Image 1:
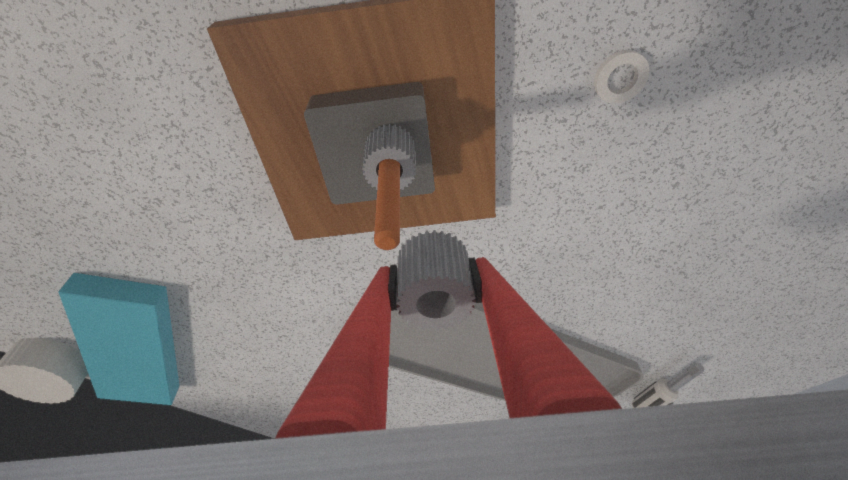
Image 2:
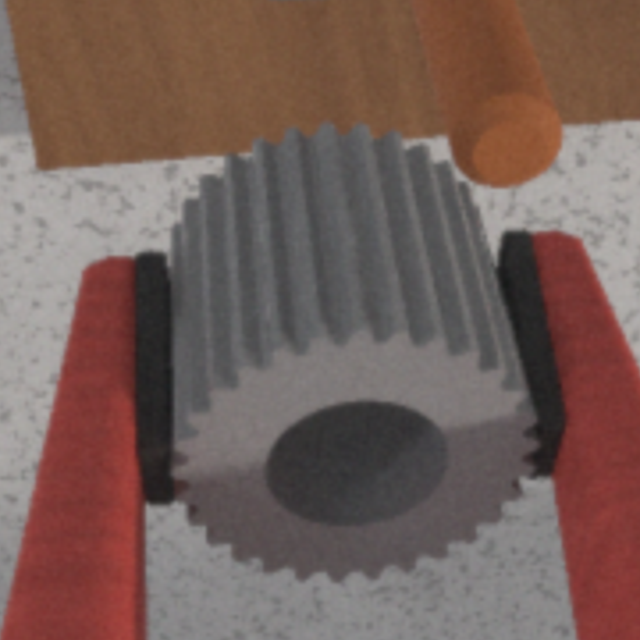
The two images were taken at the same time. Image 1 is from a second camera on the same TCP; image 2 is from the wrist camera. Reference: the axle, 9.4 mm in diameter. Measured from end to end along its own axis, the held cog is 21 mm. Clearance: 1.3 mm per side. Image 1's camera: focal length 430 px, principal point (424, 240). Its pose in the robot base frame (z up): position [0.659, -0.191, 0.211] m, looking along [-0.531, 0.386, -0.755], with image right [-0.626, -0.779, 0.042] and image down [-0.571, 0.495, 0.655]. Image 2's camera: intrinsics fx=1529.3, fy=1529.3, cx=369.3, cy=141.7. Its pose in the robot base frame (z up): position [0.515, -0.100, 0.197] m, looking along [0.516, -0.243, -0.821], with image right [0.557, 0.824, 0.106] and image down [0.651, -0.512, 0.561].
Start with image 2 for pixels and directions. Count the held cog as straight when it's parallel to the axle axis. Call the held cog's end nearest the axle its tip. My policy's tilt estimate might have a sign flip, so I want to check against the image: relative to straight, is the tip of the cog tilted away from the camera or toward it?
The tip is tilted toward the camera.
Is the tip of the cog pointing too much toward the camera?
Yes
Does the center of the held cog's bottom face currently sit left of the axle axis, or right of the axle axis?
left
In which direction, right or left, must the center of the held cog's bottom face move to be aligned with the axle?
right
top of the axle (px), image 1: (386, 243)
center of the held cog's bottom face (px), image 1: (432, 258)
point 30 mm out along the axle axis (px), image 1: (384, 309)
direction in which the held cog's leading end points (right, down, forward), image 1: [-0.03, -0.62, 0.78]
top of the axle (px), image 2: (510, 153)
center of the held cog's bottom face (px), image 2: (326, 249)
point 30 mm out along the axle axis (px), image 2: (594, 415)
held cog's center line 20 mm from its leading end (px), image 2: (355, 451)
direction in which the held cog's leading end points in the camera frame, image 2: [-0.11, -0.60, 0.79]
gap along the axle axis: 10 mm
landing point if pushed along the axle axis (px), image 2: (316, 171)
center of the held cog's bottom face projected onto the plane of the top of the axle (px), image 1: (431, 238)
